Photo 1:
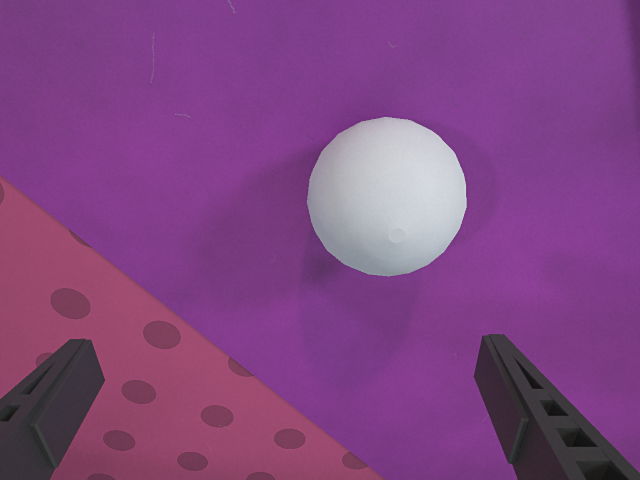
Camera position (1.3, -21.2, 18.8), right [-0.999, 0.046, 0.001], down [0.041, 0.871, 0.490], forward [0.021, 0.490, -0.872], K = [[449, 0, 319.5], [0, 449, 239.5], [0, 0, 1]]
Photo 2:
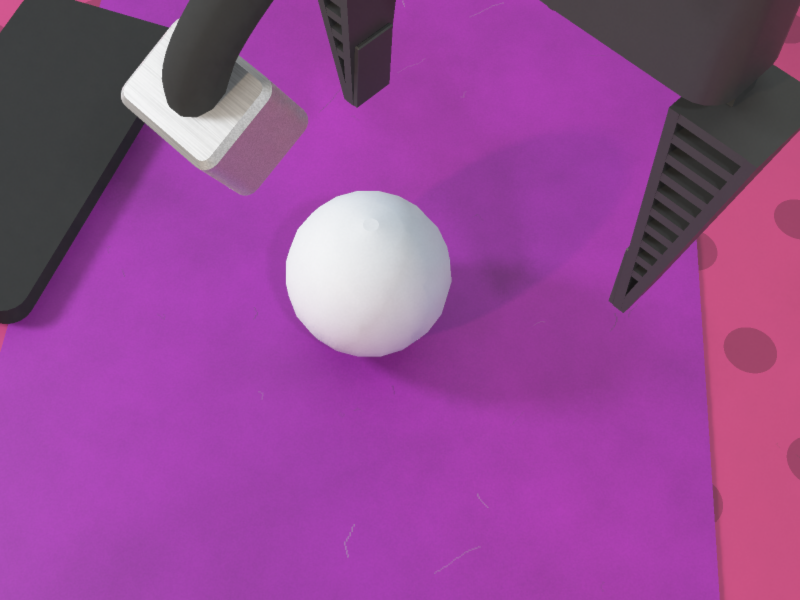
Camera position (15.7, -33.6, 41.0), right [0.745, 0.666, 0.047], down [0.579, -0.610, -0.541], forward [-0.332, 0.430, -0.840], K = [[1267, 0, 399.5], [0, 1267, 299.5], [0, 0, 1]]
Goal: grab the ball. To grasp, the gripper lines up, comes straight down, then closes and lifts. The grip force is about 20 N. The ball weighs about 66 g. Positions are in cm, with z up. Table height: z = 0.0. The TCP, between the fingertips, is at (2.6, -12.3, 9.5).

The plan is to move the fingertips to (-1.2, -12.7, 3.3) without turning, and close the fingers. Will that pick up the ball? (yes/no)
yes

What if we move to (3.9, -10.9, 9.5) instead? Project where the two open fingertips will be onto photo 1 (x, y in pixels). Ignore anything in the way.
(68, 395) and (426, 392)
